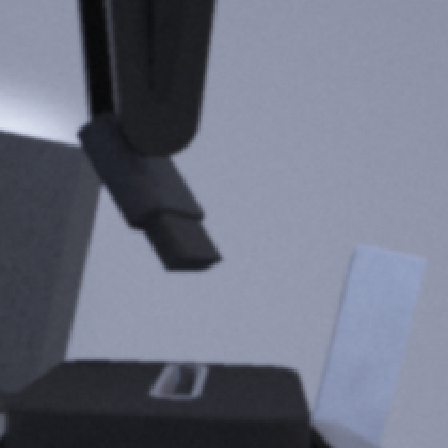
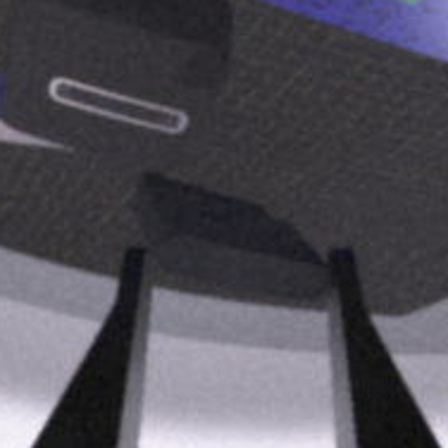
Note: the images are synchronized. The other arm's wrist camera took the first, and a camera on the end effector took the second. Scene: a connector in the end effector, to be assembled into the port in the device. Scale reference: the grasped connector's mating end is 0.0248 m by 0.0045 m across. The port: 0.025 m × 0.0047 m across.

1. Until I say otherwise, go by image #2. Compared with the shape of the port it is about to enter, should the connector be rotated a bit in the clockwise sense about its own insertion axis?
No

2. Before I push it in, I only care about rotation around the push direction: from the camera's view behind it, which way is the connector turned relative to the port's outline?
Clockwise

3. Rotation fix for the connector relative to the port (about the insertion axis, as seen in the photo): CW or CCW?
CCW

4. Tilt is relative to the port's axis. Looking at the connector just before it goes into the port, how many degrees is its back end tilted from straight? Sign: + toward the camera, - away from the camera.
+31°

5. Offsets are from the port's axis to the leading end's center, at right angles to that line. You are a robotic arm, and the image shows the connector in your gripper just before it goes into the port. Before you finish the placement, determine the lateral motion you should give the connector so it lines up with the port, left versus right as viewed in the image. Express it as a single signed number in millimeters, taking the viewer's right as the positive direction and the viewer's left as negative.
-17.2 mm

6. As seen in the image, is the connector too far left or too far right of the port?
Too far right

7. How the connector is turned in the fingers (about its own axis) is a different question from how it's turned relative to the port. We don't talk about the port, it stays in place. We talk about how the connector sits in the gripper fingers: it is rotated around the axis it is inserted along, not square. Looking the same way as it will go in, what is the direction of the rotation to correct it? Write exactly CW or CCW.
CCW

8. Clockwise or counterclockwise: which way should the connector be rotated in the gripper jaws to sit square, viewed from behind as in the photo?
Counterclockwise

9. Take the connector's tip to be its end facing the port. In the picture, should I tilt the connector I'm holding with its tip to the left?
No

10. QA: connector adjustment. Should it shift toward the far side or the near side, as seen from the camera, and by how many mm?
Near side, 4.0 mm

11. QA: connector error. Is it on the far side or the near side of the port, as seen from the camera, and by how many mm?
Far side, 4.0 mm

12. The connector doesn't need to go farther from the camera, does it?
No, it doesn't.
